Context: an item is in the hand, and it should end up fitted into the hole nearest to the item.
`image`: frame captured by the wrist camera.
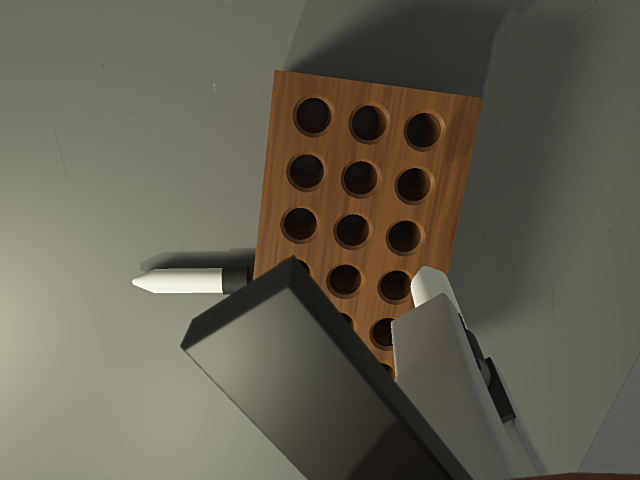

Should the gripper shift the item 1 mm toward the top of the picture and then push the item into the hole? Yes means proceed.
No. Swing the item's back end 3.4° to the right and 8.5° toward the top of the picture, pivoting on its tip. Then make that move, and guide it straight in.
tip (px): (424, 270)
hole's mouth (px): (405, 237)
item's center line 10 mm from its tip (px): (429, 284)
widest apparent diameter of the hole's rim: 33 px
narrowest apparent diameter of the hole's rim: 31 px
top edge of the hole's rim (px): (406, 221)
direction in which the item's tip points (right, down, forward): [0.03, -0.41, 0.91]
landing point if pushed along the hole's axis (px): (404, 239)
